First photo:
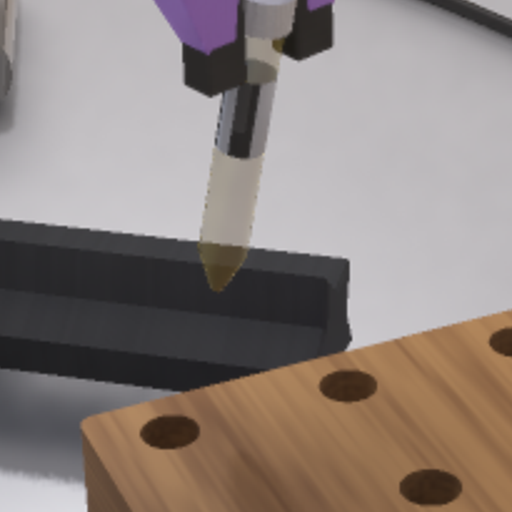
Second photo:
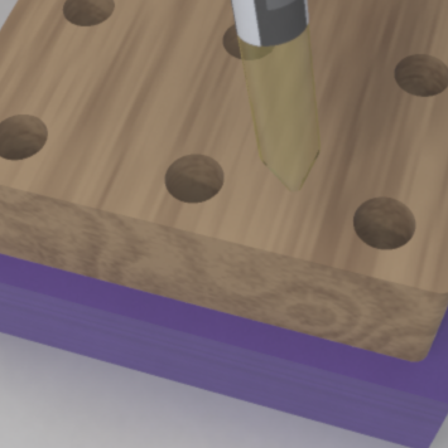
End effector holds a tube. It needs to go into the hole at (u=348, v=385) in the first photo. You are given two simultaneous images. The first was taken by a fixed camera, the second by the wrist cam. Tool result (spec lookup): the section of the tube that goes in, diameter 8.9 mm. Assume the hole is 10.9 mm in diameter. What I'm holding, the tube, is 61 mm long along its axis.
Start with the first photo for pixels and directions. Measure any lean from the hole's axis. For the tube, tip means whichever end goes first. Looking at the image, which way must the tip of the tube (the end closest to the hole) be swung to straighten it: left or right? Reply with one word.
right
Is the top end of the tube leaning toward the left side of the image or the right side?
Right side
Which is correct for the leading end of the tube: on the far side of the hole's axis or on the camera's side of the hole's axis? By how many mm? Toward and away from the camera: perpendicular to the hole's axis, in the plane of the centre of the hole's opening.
1.8 mm to the far side
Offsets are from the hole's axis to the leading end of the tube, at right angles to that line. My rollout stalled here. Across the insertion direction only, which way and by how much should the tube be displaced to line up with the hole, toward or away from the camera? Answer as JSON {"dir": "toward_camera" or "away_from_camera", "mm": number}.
{"dir": "toward_camera", "mm": 1.8}
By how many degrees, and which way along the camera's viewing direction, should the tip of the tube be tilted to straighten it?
3° toward the camera
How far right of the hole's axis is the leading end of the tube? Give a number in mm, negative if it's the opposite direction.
-23.3
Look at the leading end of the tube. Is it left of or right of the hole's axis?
left
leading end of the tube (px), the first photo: (216, 288)
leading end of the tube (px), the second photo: (294, 186)
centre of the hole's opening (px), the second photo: (194, 178)
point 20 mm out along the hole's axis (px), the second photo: (184, 108)
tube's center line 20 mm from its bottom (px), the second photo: (280, 84)
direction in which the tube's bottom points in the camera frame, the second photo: [0.14, 0.62, 0.77]
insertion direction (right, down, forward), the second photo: [0.03, 0.50, 0.86]
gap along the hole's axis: 20.4 mm
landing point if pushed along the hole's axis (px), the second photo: (291, 252)
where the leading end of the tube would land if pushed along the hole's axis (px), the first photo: (221, 385)
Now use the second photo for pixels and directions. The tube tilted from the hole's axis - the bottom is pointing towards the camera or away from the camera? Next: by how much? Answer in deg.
9 degrees towards
